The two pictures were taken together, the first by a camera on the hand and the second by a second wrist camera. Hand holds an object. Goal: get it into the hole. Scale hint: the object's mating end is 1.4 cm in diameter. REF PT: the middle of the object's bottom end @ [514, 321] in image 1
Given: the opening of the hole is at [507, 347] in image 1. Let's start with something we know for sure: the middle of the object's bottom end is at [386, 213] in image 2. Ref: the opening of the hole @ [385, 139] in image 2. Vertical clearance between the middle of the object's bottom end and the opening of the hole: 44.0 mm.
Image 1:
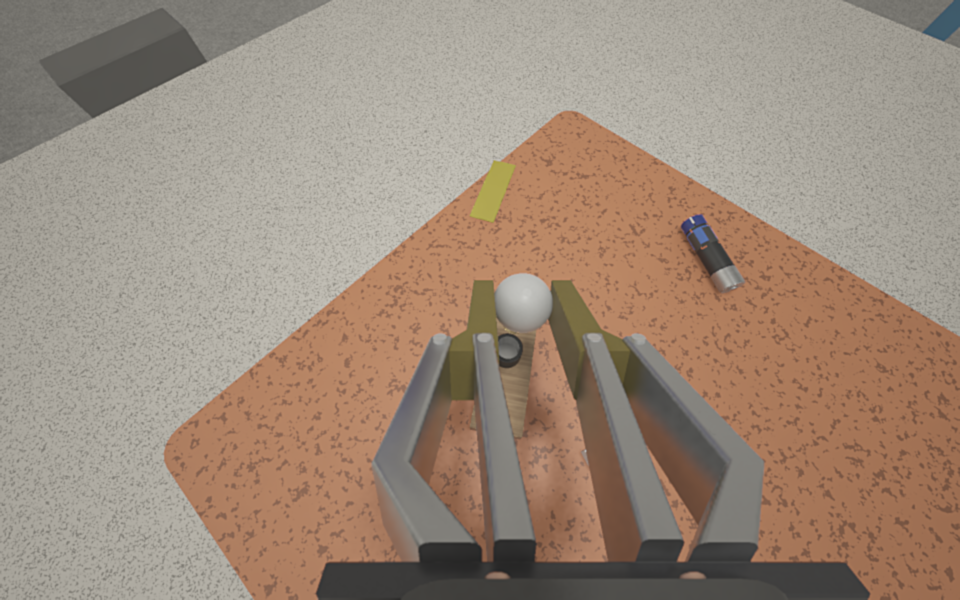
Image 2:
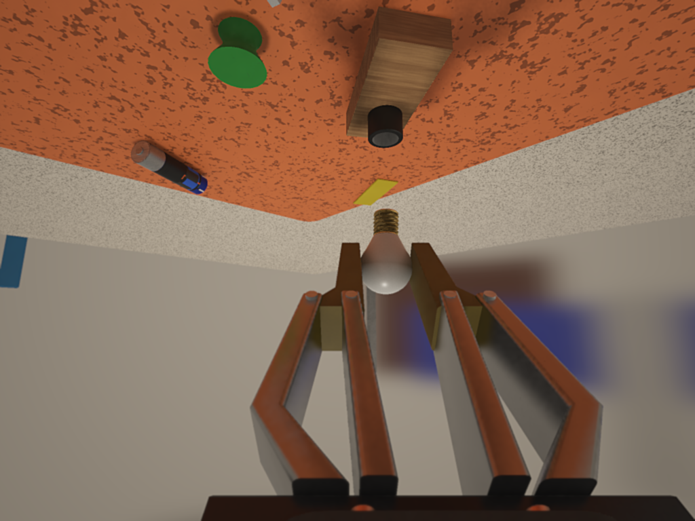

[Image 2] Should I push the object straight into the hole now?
Not yet. Tilt the object's back end 5° away from the camera, pivoting on its leading end. Shift the object 0.5 mm right and 0.5 mm towards the camera. Then slide it straight in.
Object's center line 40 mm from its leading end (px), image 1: [525, 296]
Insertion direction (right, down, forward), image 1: [0.00, 0.42, 0.91]
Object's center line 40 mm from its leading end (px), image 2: [385, 284]
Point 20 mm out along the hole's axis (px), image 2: [386, 172]
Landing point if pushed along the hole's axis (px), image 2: [384, 140]
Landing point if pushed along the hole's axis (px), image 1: [508, 346]
